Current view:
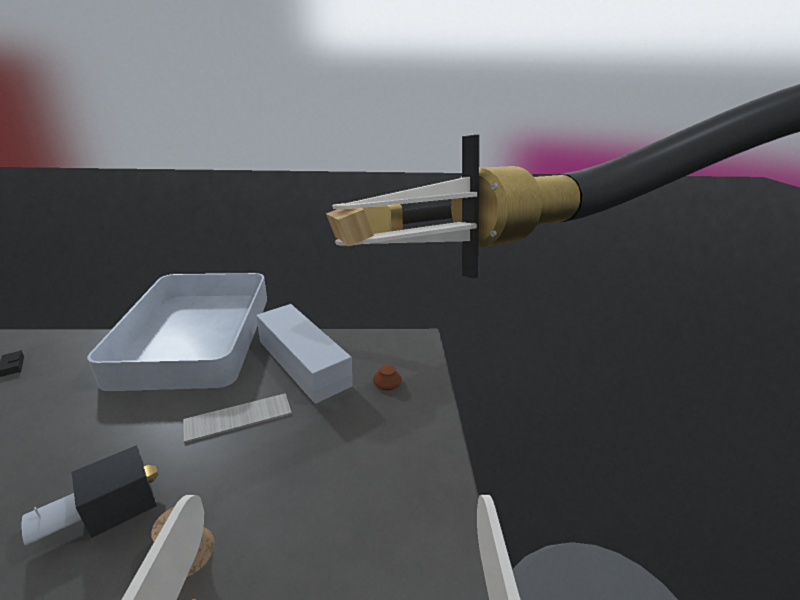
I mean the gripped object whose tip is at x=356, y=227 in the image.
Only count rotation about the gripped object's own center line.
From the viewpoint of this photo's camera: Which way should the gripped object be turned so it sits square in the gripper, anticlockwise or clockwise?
clockwise
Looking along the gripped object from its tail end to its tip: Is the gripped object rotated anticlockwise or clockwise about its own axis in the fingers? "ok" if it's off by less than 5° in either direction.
clockwise
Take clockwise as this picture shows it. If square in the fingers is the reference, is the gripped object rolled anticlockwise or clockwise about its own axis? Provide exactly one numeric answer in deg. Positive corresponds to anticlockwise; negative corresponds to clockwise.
17
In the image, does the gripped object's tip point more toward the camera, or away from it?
toward
